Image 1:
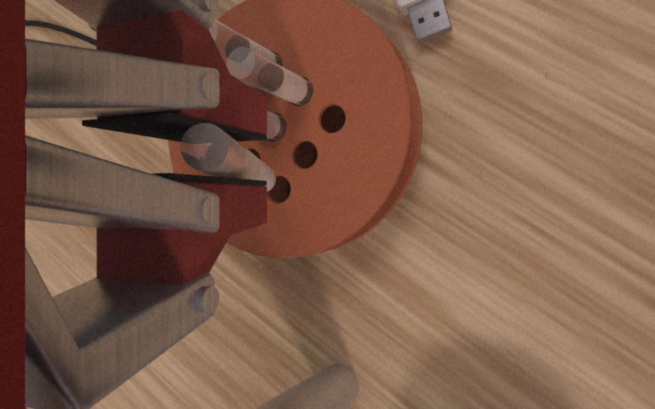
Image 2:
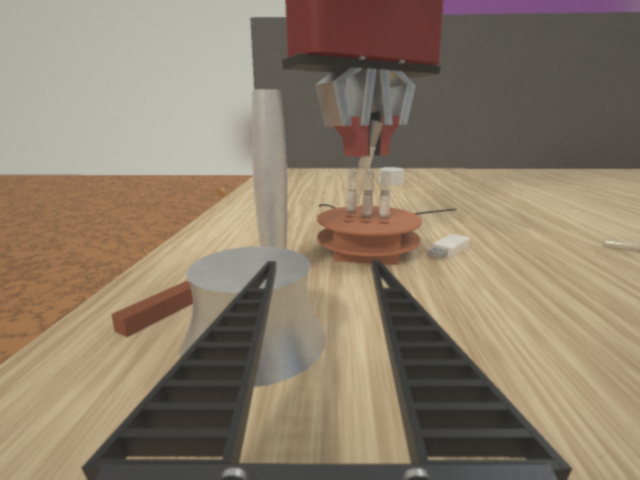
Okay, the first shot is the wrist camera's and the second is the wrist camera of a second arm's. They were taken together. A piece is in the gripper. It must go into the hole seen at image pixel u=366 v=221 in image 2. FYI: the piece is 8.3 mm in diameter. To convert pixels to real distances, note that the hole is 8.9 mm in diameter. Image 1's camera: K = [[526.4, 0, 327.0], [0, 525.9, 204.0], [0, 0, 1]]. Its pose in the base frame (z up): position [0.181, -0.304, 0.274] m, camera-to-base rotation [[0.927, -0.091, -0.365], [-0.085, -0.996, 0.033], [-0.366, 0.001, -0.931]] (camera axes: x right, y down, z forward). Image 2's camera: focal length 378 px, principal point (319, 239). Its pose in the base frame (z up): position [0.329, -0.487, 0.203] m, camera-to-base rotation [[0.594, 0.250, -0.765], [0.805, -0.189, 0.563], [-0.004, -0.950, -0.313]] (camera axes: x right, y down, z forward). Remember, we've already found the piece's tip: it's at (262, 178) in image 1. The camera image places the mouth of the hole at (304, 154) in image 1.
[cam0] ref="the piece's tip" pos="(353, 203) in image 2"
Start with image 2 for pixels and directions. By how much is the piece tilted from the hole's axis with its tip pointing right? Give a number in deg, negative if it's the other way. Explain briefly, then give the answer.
Tip at (353, 203)
50 mm back along its center line: (370, 143)
If it were straight, that would be at (354, 138)
The difference has a component of 15.9 px right
At about 1.35 px/mm, that's 15.9 / 1.35 = 11.8 mm
Its rear end leans asin(11.8 / 50) = 14° that way, so its tip points left
=> -14
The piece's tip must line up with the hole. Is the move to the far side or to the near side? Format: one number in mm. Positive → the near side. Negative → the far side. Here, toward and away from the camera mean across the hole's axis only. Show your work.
Image 2: tip at (353, 203), hole at (366, 221)
Image 1: tip at (262, 178), hole at (304, 154)
Let g be the gap along the axis, d the offset away from image 2's camera, and s the offset to the right in image 2
s ≈ -10.8 mm
In image 2 it looks 14.6 mm out along the axis: 0.96 g + 0.27 d = 14.6
In image 1 it looks 10.6 mm out along the axis: 0.42 g + 0.83 d - 0.38 s = 10.6
Solving: g = 15.2 mm, d = 0.2 mm
=> 0.2
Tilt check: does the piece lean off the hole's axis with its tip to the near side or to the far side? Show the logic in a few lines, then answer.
If it were straight, the piece would be seen about 77° from end-on
It's seen about 63° from end-on
Its rear end leans 77 - 63 = 14° to the near side, so its tip points to the far side
=> far side
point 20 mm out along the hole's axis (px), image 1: (275, 148)
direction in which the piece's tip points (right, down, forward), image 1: [0.03, 0.03, 1.00]
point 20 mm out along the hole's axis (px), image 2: (366, 197)
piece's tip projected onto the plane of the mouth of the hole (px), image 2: (352, 221)
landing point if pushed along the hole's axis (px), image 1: (284, 181)
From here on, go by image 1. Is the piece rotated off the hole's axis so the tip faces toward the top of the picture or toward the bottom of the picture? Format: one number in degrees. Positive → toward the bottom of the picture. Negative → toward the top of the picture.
5
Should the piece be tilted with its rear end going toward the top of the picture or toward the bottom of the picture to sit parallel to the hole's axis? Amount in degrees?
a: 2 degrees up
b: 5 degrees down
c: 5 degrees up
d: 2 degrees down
b
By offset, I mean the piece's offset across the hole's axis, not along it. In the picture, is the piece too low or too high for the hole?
It's too low in the picture.
